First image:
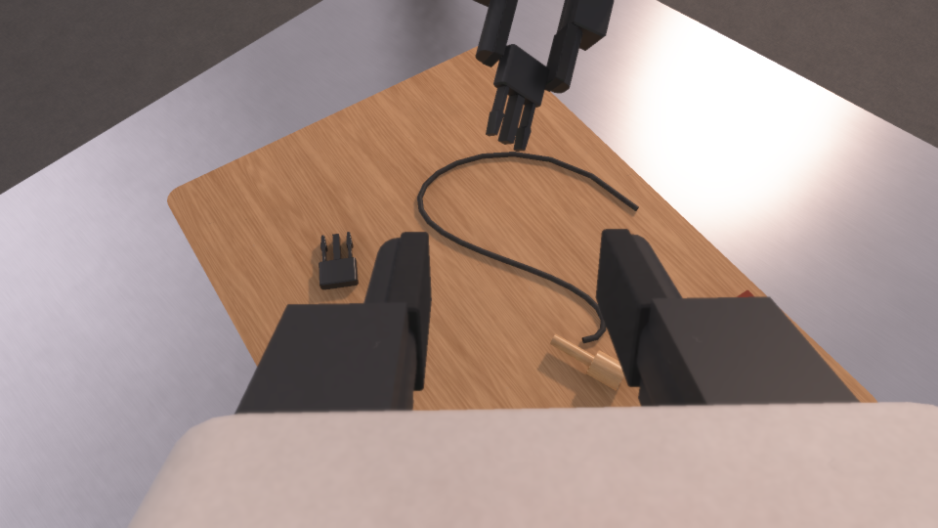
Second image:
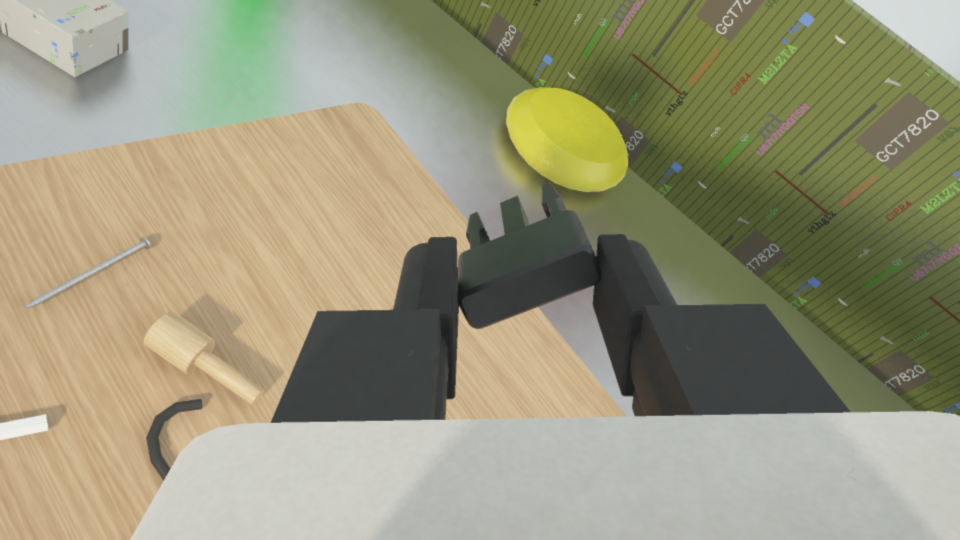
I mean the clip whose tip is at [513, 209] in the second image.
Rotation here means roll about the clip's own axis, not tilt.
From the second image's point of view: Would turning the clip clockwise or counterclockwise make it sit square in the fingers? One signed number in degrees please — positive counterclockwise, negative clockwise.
-23
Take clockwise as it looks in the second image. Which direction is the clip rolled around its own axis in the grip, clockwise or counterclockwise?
Counterclockwise
